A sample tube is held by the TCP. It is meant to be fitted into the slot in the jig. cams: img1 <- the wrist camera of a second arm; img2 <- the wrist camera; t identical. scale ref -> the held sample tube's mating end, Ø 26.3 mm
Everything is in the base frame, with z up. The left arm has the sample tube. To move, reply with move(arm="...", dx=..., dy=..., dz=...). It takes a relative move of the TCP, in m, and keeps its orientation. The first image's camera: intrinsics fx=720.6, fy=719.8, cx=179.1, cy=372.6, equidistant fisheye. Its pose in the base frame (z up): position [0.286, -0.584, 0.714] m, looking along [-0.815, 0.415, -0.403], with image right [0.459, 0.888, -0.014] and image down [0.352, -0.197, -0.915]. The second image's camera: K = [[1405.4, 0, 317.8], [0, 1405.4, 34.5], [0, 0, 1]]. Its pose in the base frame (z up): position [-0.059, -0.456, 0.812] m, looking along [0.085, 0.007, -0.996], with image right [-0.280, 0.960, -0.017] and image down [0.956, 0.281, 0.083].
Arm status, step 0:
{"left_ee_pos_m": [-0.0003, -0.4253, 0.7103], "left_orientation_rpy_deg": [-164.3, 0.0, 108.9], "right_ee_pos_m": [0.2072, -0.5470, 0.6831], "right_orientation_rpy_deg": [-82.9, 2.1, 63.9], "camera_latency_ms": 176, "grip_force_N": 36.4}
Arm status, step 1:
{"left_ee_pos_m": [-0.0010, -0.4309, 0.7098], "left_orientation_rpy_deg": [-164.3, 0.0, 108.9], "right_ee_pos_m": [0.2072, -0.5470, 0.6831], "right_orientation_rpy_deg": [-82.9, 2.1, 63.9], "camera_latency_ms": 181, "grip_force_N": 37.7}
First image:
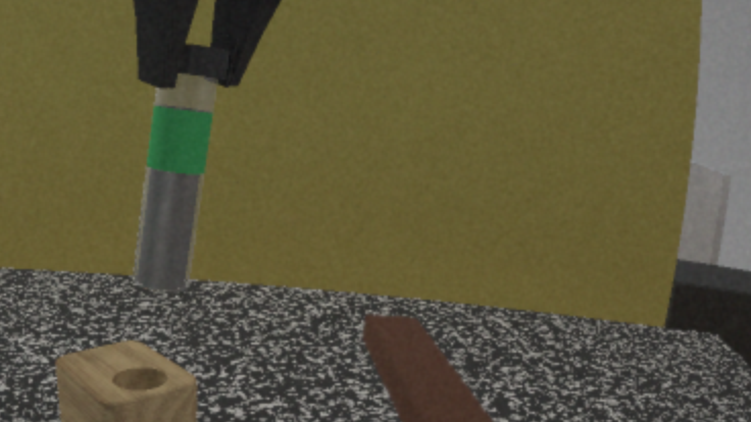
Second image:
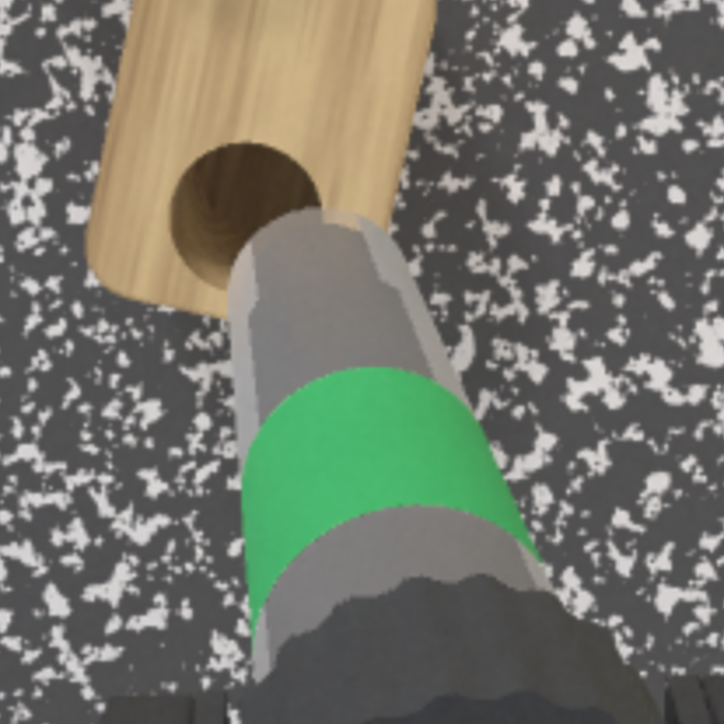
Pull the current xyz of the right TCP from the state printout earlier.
[0.2072, -0.5470, 0.6831]
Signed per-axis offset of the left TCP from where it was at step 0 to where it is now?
[-0.0007, -0.0056, -0.0005]
